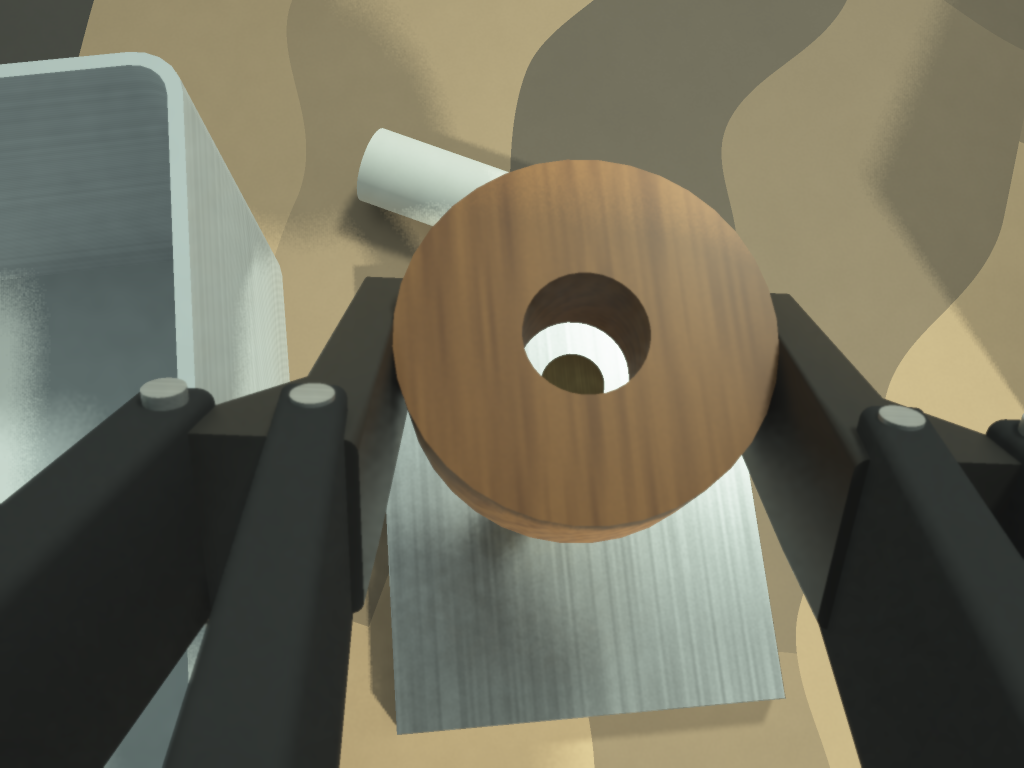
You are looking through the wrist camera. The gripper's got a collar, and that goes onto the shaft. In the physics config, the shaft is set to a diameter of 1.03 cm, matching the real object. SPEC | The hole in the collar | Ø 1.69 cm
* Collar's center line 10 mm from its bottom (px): (579, 355)
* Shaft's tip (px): (572, 384)
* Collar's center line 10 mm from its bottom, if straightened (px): (579, 354)

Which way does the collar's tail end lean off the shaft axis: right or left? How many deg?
0°
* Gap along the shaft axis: 8 mm
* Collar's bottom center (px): (572, 375)

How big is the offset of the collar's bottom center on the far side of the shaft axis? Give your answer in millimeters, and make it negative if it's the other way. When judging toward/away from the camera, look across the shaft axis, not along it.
-1

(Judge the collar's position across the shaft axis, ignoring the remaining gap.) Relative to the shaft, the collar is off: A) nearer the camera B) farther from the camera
A
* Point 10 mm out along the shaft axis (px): (578, 365)
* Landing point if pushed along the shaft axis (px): (568, 389)
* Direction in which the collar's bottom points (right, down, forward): [-0.03, 0.27, 0.96]
